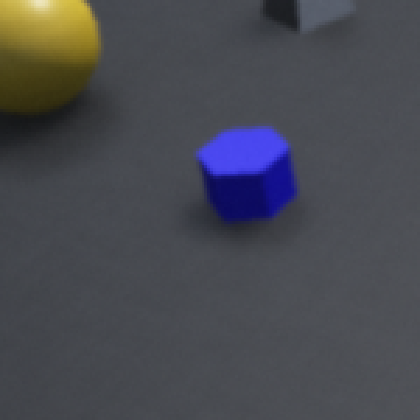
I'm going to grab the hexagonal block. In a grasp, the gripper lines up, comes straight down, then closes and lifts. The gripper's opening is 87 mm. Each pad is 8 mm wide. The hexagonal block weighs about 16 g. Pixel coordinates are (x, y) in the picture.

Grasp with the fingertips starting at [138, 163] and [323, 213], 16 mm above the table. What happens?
It slips out as the fingers close.
